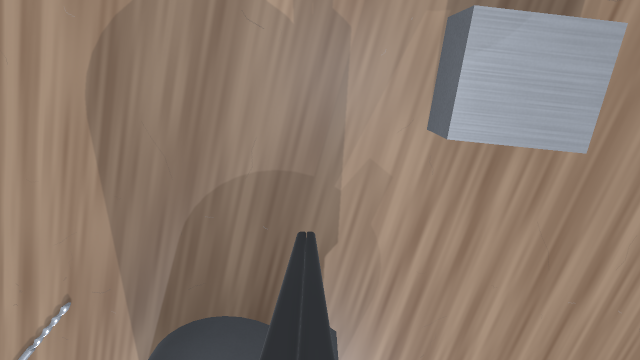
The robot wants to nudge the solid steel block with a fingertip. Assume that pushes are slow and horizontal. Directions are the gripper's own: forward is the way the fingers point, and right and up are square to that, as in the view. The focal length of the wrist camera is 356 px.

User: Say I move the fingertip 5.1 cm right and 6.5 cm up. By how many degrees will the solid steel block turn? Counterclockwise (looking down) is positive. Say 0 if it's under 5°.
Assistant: -14
